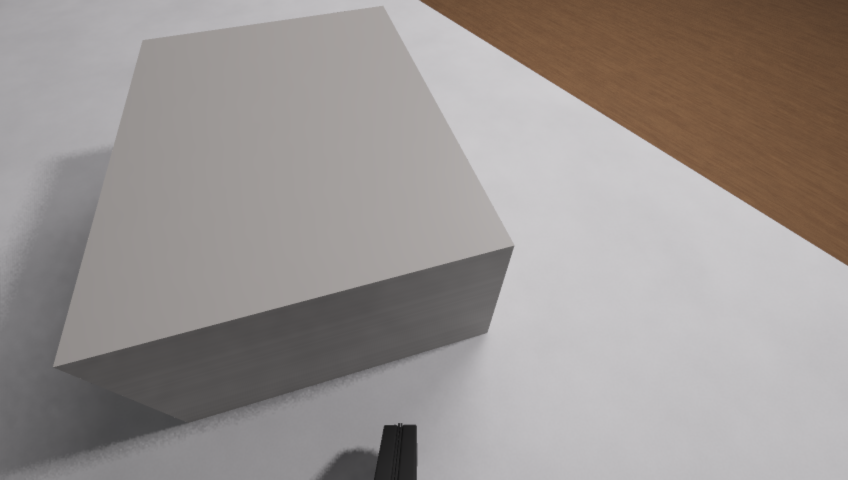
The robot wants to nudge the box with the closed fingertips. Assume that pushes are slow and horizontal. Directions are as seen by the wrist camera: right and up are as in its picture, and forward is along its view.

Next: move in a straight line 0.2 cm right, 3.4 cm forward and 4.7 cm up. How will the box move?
It slides, and turns counterclockwise by about 10° (seen from above).
